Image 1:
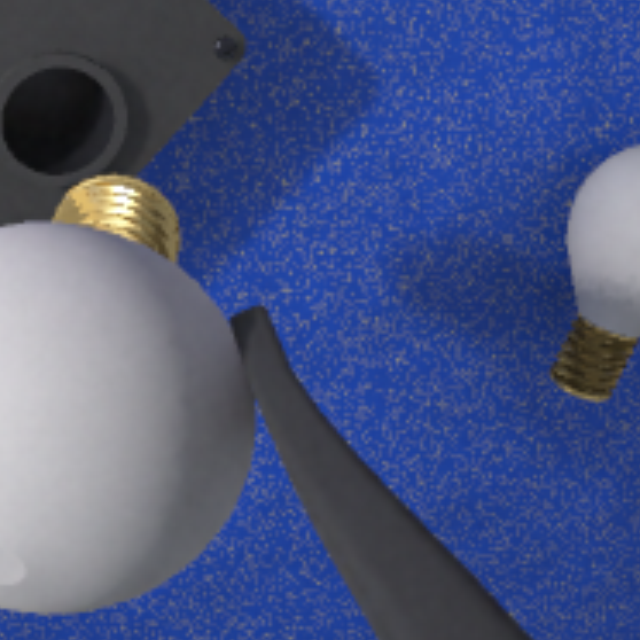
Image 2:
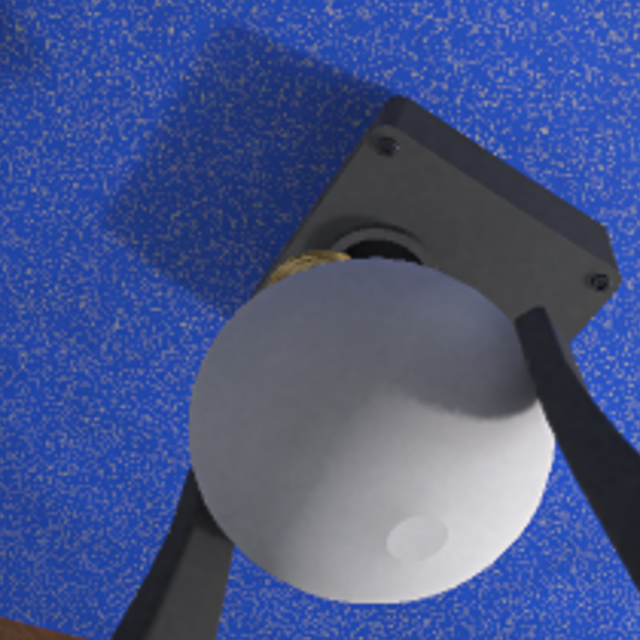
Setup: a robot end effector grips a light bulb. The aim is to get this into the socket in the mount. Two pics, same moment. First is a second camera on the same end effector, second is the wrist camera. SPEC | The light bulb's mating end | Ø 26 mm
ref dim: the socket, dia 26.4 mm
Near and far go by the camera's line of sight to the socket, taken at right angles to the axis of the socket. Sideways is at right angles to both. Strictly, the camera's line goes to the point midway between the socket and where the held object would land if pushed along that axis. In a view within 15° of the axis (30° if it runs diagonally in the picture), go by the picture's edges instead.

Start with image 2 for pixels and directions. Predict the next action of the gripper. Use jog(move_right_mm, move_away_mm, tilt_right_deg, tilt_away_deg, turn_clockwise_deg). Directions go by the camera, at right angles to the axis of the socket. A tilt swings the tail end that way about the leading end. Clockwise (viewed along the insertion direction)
jog(13.1, 8.1, -17, 14, 0)
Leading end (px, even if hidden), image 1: (119, 227)
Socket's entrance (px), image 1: (58, 122)
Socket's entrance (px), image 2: (379, 281)
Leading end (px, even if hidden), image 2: (318, 297)
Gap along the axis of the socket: 31 mm
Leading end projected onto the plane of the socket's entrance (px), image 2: (342, 241)
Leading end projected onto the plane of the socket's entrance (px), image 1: (92, 173)
